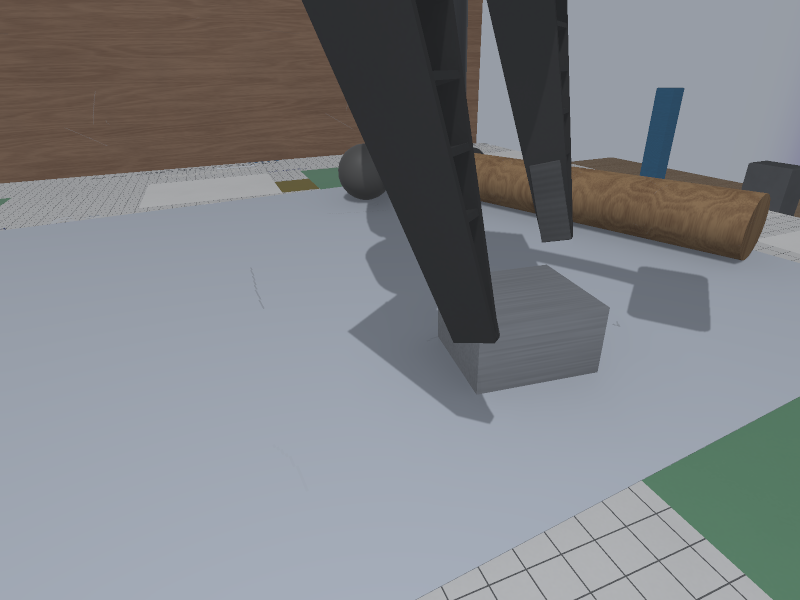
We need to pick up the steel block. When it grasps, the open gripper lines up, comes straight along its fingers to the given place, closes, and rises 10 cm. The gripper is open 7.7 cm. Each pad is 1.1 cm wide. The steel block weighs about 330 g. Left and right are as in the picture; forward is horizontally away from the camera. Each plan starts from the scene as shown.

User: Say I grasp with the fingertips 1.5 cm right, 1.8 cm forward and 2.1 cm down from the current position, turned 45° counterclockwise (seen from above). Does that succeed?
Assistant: Yes.

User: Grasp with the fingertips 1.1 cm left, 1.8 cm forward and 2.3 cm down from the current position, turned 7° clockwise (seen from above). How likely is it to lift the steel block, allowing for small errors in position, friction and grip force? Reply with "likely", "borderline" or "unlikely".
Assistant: unlikely

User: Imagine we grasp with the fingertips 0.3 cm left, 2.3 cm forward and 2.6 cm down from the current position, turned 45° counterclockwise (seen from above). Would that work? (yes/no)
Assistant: yes

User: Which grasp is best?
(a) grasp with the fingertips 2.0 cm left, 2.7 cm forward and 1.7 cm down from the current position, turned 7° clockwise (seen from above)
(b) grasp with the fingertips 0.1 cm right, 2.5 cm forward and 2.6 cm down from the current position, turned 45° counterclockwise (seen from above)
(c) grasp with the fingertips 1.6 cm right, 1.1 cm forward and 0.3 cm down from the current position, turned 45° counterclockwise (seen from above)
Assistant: (b)

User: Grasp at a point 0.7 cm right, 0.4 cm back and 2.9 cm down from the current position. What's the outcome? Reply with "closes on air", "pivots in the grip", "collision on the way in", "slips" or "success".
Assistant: collision on the way in

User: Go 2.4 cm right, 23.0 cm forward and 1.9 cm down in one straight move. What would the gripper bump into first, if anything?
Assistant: The rod

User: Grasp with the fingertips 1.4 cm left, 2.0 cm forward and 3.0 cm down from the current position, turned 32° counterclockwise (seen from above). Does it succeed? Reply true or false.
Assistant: true

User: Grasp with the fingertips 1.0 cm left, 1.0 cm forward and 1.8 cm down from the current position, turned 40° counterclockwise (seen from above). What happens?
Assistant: It's held firmly, and lifts cleanly.

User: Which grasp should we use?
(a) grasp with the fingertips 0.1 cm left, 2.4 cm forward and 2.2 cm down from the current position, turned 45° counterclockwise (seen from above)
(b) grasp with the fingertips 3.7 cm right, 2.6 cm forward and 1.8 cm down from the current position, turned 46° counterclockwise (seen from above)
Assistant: (a)
